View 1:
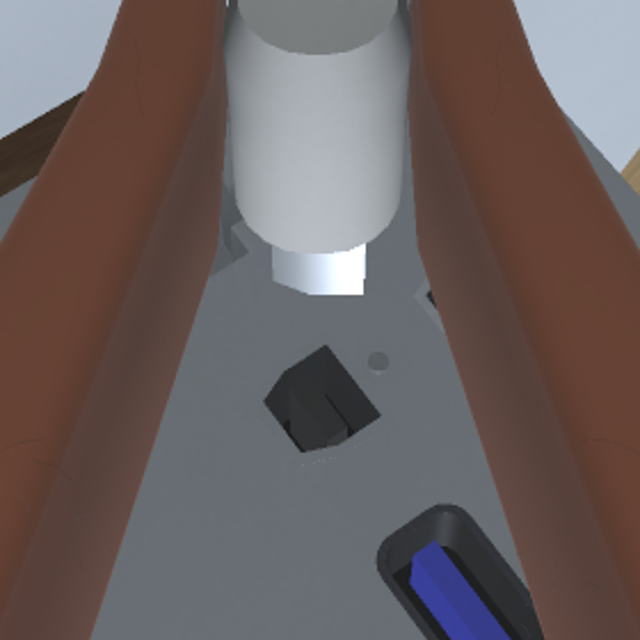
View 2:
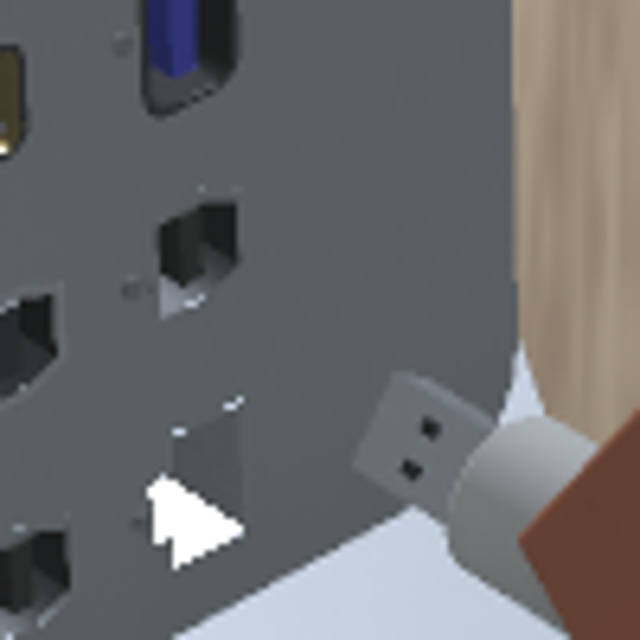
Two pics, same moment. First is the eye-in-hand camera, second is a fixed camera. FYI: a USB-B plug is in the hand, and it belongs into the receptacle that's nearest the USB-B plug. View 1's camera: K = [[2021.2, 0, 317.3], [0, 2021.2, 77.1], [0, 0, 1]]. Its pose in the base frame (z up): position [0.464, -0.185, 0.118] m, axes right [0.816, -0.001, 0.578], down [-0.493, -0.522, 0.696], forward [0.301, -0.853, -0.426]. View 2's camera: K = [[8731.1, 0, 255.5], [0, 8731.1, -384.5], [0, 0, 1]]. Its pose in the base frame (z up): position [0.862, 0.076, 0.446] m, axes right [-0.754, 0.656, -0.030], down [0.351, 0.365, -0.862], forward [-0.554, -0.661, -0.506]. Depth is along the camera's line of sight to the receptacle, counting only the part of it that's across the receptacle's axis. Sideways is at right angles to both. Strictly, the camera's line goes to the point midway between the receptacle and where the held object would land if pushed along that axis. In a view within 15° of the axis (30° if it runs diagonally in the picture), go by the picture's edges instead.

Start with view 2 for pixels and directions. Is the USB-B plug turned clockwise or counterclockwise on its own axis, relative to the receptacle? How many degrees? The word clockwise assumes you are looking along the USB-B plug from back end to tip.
Clockwise, 35°
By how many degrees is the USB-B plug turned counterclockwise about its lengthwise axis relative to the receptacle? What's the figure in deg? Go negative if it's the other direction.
-35
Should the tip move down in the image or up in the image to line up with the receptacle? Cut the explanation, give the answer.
Up
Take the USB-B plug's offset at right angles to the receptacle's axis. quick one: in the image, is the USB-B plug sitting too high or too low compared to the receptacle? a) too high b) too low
b
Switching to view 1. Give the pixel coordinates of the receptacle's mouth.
(318, 403)
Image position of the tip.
(318, 251)
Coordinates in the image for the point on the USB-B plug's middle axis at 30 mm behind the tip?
(317, 56)
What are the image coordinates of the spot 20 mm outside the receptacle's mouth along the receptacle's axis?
(317, 311)
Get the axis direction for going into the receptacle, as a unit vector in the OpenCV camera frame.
[0.00, 0.52, 0.85]
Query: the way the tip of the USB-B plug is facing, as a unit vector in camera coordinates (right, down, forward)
[0.00, 0.52, 0.85]
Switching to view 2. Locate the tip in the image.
(400, 424)
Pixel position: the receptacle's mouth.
(198, 252)
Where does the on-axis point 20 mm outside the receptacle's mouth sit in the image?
(368, 360)
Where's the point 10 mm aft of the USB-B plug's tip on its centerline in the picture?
(489, 480)
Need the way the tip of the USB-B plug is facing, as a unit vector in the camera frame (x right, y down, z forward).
[-0.66, -0.36, 0.66]
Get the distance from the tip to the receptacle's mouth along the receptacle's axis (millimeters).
25.5 mm
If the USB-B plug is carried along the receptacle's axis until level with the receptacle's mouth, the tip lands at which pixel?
(183, 285)
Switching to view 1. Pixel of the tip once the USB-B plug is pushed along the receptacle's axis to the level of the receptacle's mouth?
(318, 374)
